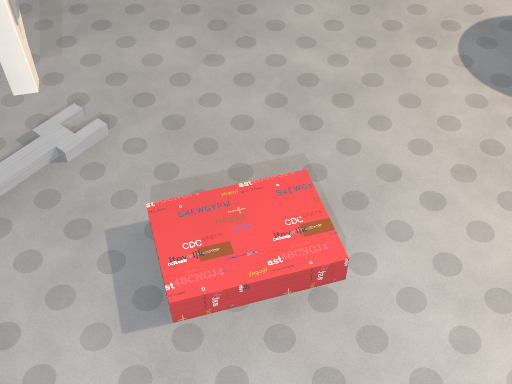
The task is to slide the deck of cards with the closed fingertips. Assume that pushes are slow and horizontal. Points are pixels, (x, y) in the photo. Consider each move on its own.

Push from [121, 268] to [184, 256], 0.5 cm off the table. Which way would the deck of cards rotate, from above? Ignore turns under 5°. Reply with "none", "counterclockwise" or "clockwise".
none

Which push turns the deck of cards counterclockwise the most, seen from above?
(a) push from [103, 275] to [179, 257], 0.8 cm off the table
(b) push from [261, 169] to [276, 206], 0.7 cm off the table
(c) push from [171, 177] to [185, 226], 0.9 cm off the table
(c)

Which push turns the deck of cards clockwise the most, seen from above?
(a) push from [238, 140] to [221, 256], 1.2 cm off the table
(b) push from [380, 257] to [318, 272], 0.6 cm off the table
(b)

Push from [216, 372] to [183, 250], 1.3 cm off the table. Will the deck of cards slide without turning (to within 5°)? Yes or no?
No

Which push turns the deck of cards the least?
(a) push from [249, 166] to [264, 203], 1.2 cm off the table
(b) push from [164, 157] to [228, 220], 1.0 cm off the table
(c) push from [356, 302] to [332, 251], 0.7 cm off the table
(b)

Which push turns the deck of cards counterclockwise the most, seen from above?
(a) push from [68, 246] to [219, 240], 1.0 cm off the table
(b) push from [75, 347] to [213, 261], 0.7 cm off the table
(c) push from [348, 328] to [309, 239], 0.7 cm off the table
(c)

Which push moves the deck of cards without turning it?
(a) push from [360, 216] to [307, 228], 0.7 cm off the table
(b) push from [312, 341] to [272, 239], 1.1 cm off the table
(a)

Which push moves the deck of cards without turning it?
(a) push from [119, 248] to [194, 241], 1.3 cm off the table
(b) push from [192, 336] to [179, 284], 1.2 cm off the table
(a)
